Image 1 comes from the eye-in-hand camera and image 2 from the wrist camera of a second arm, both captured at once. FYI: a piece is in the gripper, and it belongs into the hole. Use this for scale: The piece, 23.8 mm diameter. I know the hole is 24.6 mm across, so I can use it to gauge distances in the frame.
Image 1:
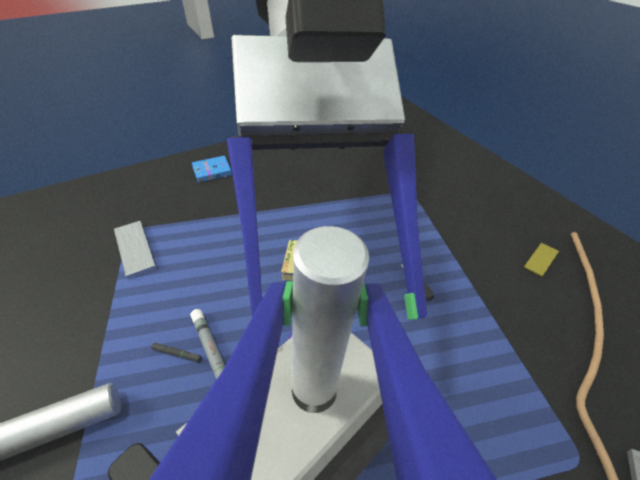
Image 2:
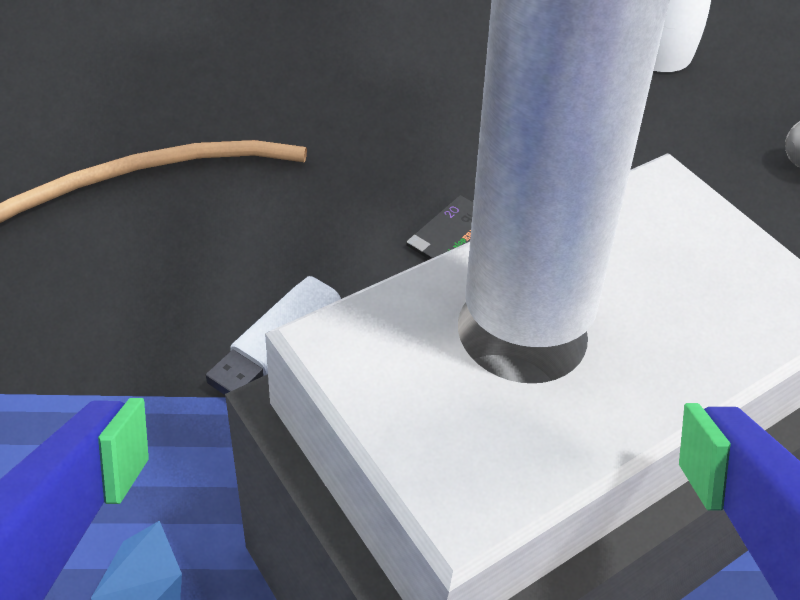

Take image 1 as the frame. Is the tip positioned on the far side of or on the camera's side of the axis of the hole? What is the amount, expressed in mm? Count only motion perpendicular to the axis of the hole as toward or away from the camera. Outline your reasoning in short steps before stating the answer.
Image 1: tip at (314, 382), hole at (314, 389)
Image 2: tip at (530, 304), hole at (522, 330)
Let g be the gap along the axis, d the offset away from image 1's camera, and s the offset to the right in image 1
s ≈ -0.1 mm
In image 1 it looks 3.3 mm out along the axis: 0.41 g + 0.91 d = 3.3
In image 2 it looks 4.9 mm out along the axis: 0.65 g - 0.75 d - 0.1 s = 4.9
Solving: g = 7.7 mm, d = 0.2 mm
=> 0.2 mm to the far side
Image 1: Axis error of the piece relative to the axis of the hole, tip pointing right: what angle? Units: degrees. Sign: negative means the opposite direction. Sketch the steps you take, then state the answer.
Tip at (314, 382)
50 mm back along its center line: (320, 337)
If it were straight, that would be at (312, 329)
The difference has a component of 7.3 px right
At about 2.34 px/mm, that's 7.3 / 2.34 = 3.1 mm
Its rear end leans asin(3.1 / 50) = 4° that way, so its tip points left
=> -4
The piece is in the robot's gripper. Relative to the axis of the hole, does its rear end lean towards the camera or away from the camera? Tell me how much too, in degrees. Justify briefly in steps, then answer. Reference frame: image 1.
Tip at (314, 382)
50 mm back along its center line: (320, 337)
If it were straight, that would be at (312, 329)
The difference has a component of 7.7 px towards the camera
At about 2.04 px/mm, that's 7.7 / 2.04 = 3.8 mm
Its rear end leans asin(3.8 / 50) = 4° that way, so its tip points away from the camera
=> 4° towards
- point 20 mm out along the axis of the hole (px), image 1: (314, 371)
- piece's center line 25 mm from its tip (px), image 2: (547, 194)
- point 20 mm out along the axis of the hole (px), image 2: (542, 256)
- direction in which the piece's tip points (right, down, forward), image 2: [-0.01, 0.72, 0.70]
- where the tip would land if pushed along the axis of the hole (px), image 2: (523, 330)
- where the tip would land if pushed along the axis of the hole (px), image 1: (314, 389)
